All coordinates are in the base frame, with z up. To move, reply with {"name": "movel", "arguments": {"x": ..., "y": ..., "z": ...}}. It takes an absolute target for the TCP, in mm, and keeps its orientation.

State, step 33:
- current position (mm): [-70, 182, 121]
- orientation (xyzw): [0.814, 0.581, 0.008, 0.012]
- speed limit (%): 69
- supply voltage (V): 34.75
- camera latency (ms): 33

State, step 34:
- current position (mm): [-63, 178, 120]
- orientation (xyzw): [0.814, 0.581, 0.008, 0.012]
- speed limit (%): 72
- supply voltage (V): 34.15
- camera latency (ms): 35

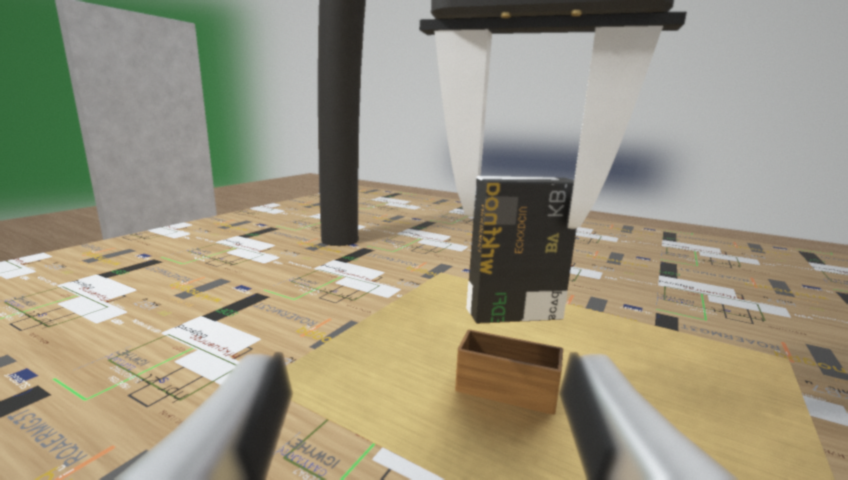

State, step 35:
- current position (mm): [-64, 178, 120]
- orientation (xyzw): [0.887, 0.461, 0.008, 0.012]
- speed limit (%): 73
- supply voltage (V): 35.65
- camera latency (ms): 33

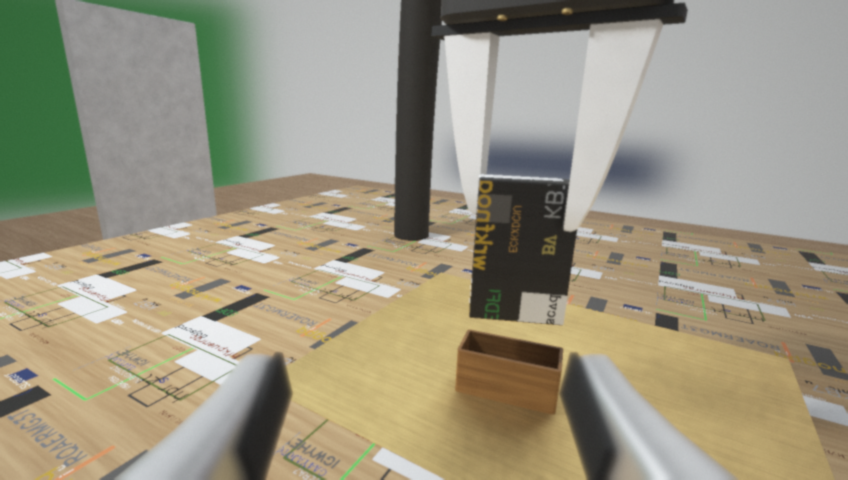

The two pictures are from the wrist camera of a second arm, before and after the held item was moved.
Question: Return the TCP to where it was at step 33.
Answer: {"name": "movel", "arguments": {"x": -70, "y": 182, "z": 121}}
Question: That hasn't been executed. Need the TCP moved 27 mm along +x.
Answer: {"name": "movel", "arguments": {"x": -37, "y": 178, "z": 120}}
